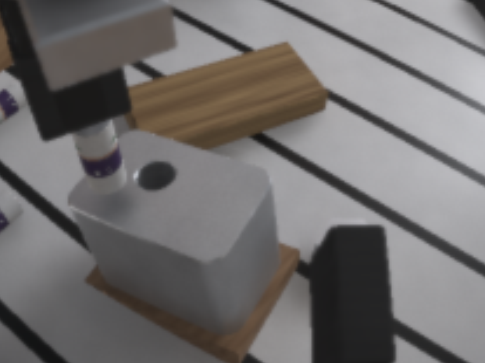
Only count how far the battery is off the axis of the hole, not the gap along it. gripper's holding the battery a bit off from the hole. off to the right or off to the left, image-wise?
to the left
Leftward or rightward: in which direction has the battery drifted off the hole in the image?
Leftward
